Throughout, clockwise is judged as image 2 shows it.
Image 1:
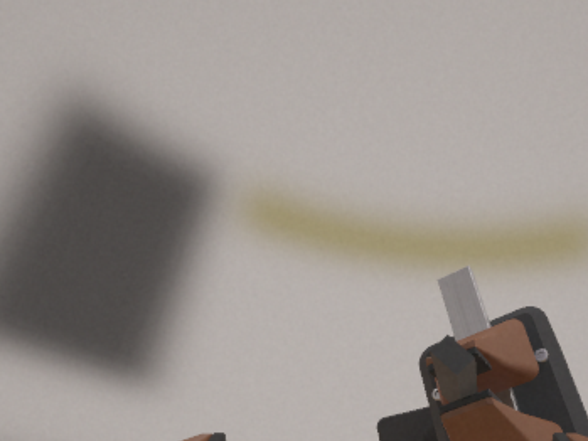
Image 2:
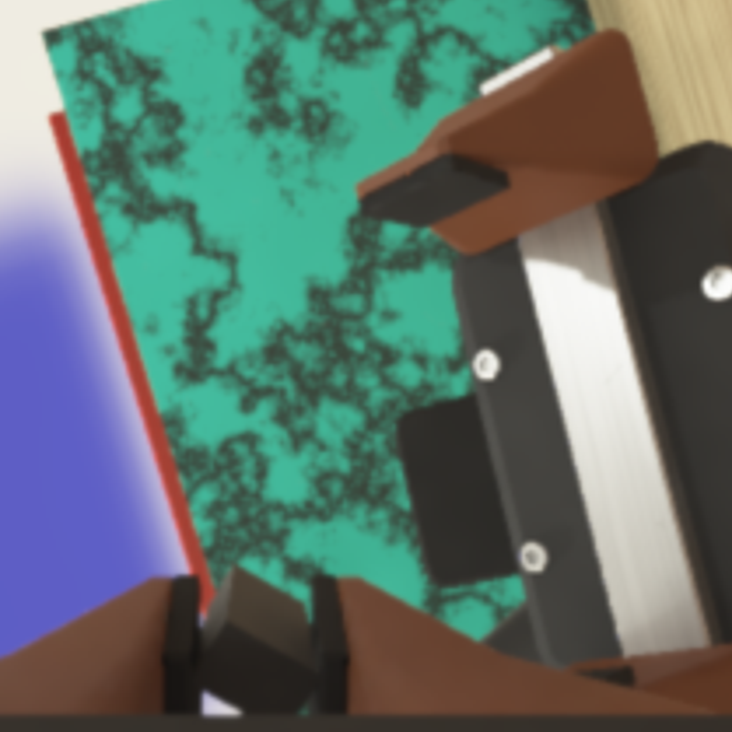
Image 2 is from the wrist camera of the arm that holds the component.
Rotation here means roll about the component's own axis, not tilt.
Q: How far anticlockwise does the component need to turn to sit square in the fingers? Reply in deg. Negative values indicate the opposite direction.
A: +30.1
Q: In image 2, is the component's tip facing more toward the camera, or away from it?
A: Away
